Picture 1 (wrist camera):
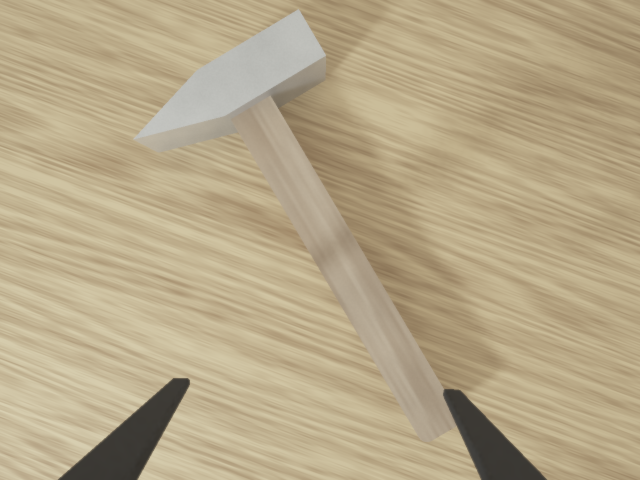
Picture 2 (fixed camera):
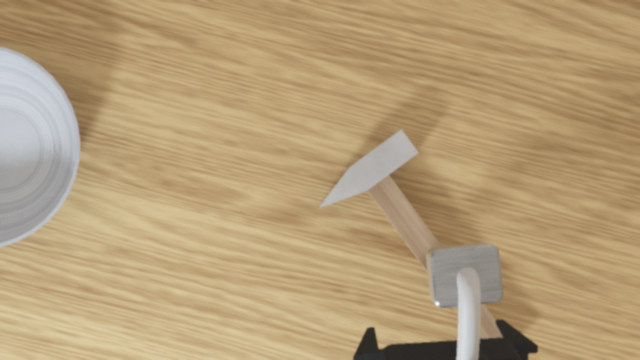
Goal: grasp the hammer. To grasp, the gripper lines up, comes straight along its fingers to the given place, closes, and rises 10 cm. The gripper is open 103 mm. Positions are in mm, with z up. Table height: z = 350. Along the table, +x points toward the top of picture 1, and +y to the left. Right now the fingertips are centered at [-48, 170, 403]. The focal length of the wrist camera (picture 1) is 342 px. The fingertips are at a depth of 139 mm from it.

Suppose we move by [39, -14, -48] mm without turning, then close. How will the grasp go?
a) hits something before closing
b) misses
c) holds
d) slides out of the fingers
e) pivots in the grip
e
